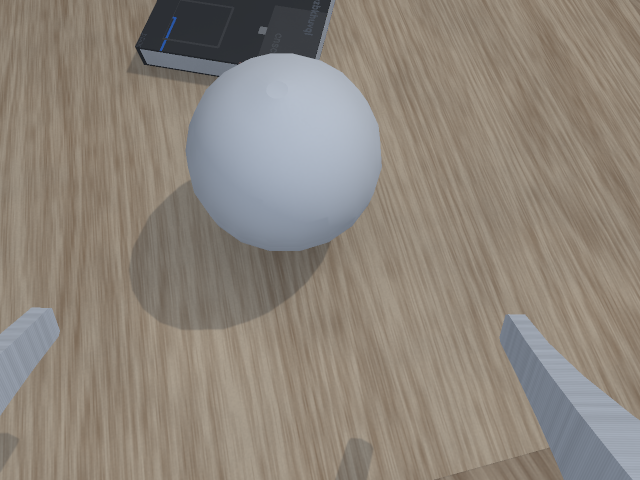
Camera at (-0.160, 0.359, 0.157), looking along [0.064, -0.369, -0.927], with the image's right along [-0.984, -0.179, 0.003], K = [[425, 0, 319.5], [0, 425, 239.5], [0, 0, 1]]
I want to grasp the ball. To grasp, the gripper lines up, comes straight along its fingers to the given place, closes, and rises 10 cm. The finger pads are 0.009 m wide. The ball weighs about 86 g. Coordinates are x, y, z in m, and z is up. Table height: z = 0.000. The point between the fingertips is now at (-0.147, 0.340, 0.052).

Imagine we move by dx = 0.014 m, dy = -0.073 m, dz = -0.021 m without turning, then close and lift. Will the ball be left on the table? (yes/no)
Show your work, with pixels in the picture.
Open fingertips: (135, 124) and (442, 128)
Their height above the table: 0.031 m
Way in: clear.
The fingers overlap it by 0.044 m from their tips.
Width at the pads: 0.064 m
Once gripped, the pads press on it head-on.
Weight: about 86 g
Center of mass: (285, 156)
The pads can hold that.
Answer: no

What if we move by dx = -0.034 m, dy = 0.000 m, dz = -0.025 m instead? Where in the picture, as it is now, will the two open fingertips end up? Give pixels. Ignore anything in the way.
(211, 356) and (583, 362)
